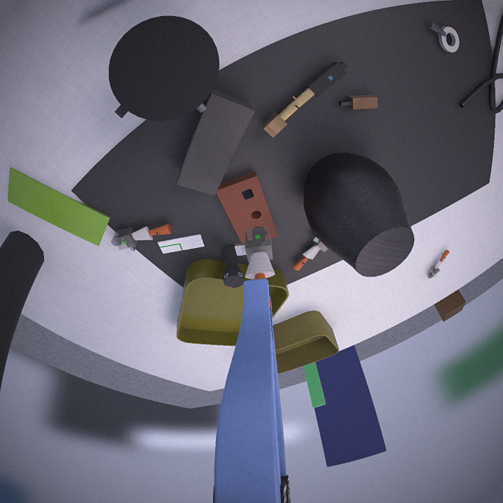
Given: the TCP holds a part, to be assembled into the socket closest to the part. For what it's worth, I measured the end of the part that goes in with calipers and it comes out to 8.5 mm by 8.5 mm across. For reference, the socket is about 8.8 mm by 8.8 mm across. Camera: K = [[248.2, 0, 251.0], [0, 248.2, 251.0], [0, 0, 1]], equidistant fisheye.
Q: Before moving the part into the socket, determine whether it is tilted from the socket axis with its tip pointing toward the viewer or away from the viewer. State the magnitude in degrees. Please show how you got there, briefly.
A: If it were straight, the part would be seen about 40° from end-on
It's seen about 36° from end-on
Its rear end leans 40 - 36 = 4° toward the viewer, so its tip points away from the viewer
So: 4° away

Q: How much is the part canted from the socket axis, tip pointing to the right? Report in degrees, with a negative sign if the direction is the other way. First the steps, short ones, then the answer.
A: Tip at [258, 228]
30 mm back along its center line: [259, 257]
If it were straight, that would be at [265, 258]
The difference has a component of 5.3 px to the left
At about 1.58 px/mm, that's 5.3 / 1.58 = 3.4 mm
Its rear end leans asin(3.4 / 30) = 7° that way, so its tip points to the right
So: 7
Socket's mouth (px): [247, 194]
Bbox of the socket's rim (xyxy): [241, 188, 254, 199]
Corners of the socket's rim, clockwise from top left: [241, 192], [251, 188], [254, 196], [244, 199]
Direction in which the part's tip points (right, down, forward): [0.00, -0.66, 0.75]
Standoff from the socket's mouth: 51.3 mm
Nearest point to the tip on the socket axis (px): [255, 230]
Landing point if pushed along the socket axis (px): [250, 192]
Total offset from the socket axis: 2.5 mm
